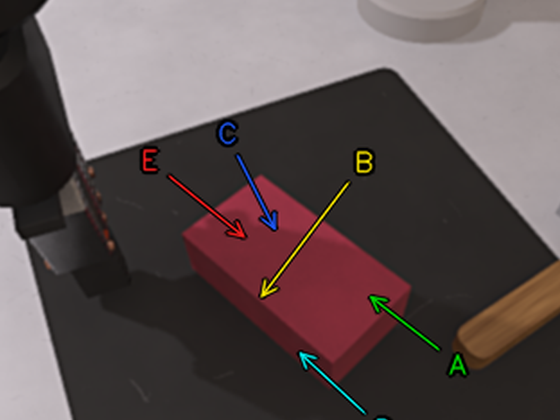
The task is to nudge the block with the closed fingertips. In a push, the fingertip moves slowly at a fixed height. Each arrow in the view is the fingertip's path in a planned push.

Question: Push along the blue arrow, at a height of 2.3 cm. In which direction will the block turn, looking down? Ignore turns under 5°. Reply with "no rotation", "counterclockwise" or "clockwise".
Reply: no rotation

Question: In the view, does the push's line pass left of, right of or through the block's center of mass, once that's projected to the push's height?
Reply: Through it

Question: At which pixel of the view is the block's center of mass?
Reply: (293, 276)

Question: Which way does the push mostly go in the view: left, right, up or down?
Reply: down

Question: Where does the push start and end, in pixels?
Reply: From (237, 155) to (274, 228)
